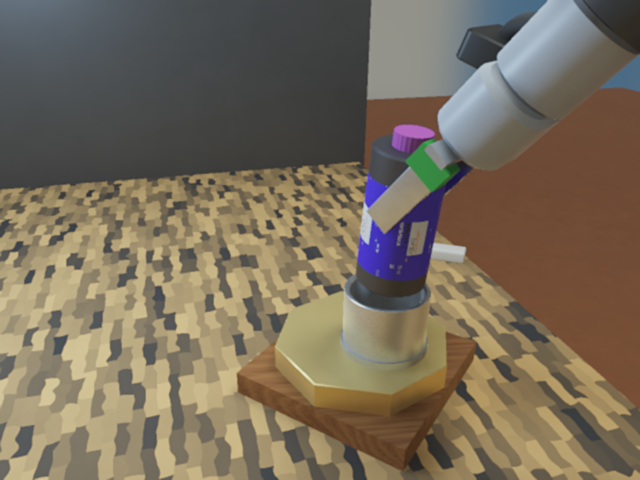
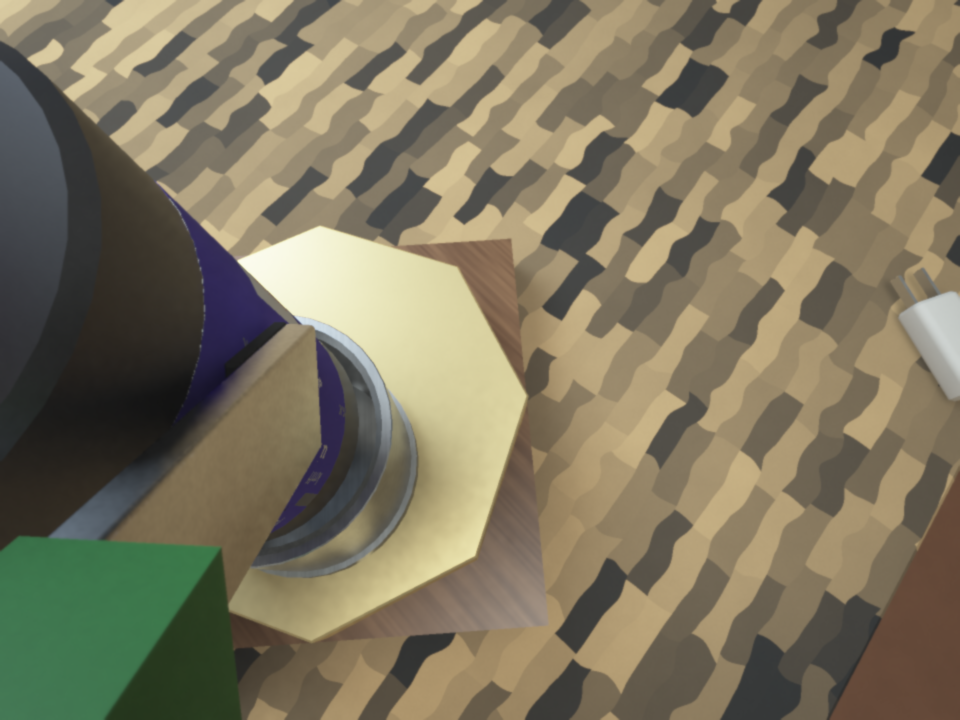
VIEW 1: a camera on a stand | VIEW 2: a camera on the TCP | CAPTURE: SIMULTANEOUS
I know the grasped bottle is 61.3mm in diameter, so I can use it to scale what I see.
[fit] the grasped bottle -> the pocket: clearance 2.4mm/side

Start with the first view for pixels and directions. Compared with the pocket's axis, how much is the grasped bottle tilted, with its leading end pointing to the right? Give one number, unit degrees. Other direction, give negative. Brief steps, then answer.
Leading end at x=390, y=278
50 mm back along its center line: x=398, y=228
If it were straight, that would be at x=393, y=225
The difference has a component of 4.7 px to the right
At about 1.21 px/mm, that's 4.7 / 1.21 = 3.9 mm
Its rear end leans asin(3.9 / 50) = 4° that way, so its leading end points to the left
Answer: -4
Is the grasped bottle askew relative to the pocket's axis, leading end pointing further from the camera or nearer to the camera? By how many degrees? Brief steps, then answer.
Leading end at x=390, y=278
50 mm back along its center line: x=398, y=228
If it were straight, that would be at x=393, y=225
The difference has a component of 1.6 px nearer to the camera
At about 0.48 px/mm, that's 1.6 / 0.48 = 3.3 mm
Its rear end leans asin(3.3 / 50) = 4° that way, so its leading end points further from the camera
Answer: Further, 4 degrees
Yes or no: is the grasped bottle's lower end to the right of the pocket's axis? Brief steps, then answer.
Leading end at x=390, y=278, pocket at x=387, y=288
Gap along the axis ≈ 10.9 mm
Pushed straight in, it lands at x=389, y=289
Its miss has a component of 2.1 px to the right
Scale that way ≈ 1.14 px/mm
Offset = 2.1 / 1.14 = 1.8 mm
Answer: Yes
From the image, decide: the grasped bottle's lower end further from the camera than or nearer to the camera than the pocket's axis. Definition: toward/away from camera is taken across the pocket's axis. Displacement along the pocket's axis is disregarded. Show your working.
The first view: leading end at x=390, y=278, pocket at x=387, y=288
The second view: leading end at x=251, y=429, pocket at x=263, y=431
Let g be the gap along the axis, d the offset away from the first view's camera, and s the offset to the right in the first view
s ≈ 1.8 mm
In the first view it looks 9.1 mm out along the axis: 0.87 g + 0.5 d = 9.1
In the second view it looks 1.4 mm across the axis (down is positive): -0.88 d + 0.48 s = 1.4
Solving: g = 10.8 mm, d = -0.6 mm
Answer: Nearer
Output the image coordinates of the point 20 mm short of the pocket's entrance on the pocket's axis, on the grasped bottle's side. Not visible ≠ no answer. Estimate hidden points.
x=388, y=268
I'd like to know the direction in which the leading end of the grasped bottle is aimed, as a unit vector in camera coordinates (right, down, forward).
[-0.08, 0.87, 0.49]
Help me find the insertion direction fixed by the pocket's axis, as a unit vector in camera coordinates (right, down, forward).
[-0.01, 0.90, 0.43]
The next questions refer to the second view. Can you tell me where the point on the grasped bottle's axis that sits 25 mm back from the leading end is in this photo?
x=211, y=416
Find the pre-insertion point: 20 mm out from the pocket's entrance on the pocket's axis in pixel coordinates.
x=238, y=415
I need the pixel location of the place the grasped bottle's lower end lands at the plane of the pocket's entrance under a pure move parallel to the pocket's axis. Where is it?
x=263, y=438
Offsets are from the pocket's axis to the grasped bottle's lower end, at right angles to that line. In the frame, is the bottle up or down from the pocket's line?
It's down from the line in the frame.
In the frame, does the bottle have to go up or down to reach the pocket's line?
It has to go up in the frame.
